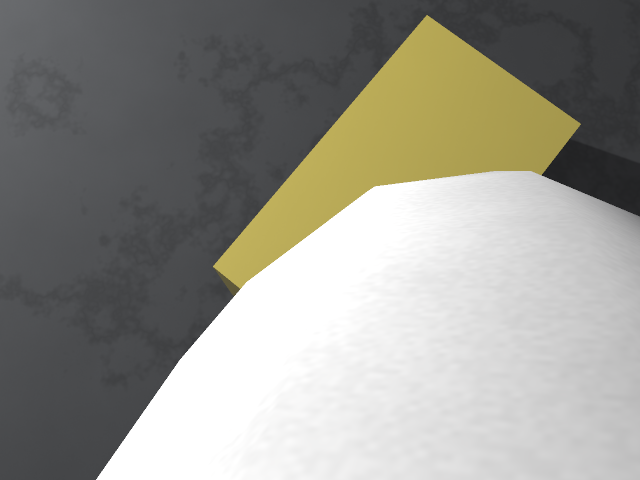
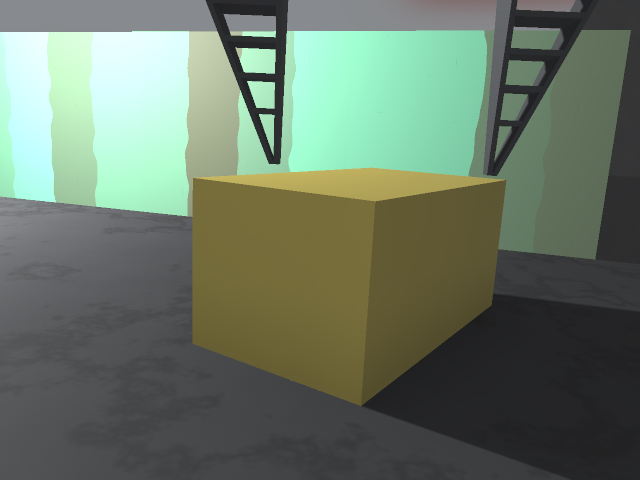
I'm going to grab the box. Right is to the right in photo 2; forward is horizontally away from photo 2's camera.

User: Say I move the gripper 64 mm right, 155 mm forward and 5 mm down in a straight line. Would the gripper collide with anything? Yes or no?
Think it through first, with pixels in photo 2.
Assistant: Path of the gripper's tip: (381, 169) to (455, 164)
Height above the table: 89 mm to 84 mm
Nothing is in the way.
Answer: No
